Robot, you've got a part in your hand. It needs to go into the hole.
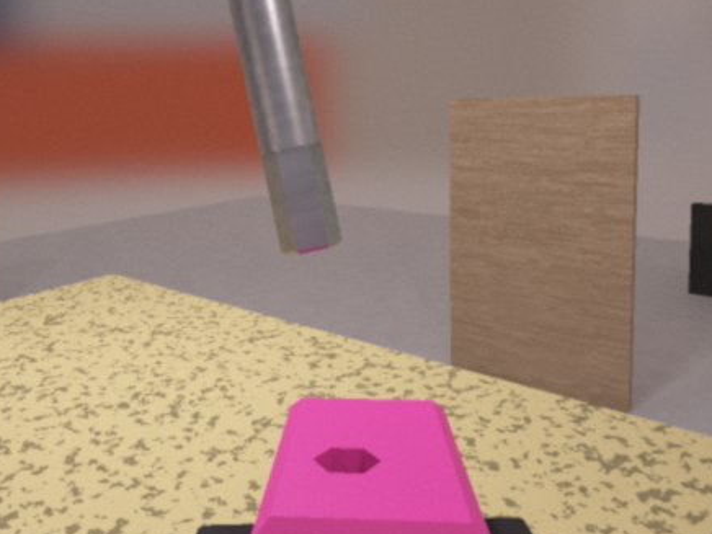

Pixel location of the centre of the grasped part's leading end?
[312, 249]
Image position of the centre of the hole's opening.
[346, 460]
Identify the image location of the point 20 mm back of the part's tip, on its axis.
[270, 50]
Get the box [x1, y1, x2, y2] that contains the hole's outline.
[314, 447, 379, 473]
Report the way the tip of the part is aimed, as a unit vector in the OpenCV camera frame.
[0.21, 0.98, -0.03]
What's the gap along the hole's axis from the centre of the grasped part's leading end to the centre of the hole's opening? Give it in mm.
21.9 mm
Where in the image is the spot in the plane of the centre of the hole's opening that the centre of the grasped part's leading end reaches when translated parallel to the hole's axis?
[315, 475]
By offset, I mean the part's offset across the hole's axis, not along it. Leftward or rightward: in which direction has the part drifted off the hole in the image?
Leftward
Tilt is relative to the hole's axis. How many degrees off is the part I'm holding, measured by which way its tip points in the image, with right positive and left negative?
11°
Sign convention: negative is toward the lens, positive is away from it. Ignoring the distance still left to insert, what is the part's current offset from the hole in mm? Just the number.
-3.7
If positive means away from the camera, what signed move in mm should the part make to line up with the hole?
+3.7 mm
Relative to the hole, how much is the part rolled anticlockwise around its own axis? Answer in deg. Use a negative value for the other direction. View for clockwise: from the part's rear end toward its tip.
7
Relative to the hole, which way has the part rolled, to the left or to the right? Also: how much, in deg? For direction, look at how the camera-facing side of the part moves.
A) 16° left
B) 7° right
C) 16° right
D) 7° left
B
